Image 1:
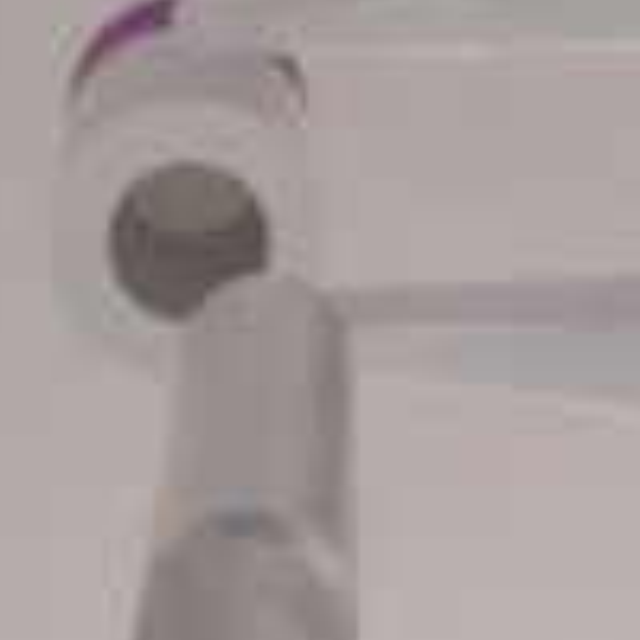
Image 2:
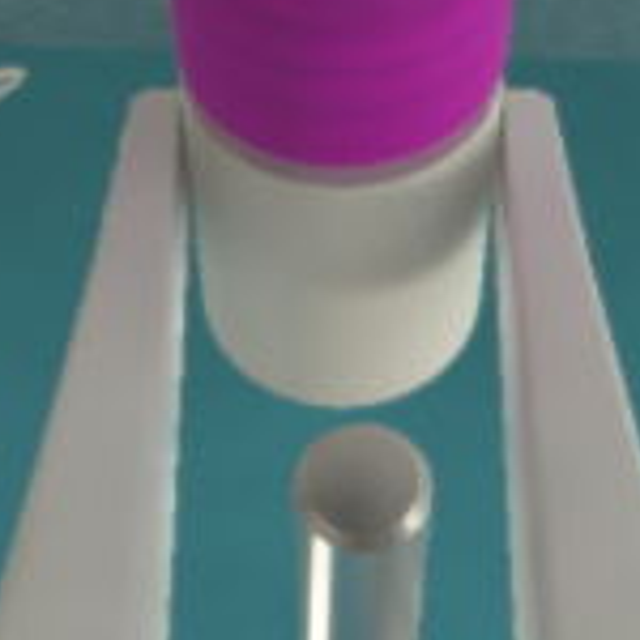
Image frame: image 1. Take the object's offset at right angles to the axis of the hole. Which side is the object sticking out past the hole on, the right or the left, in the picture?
right

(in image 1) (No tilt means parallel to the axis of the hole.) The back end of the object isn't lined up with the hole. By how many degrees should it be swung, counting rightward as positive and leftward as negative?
+3°

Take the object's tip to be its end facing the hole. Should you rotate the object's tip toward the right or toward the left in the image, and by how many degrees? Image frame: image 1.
Toward the left, 3°

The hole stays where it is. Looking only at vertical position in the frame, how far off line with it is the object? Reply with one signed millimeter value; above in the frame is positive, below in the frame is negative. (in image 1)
-2 mm
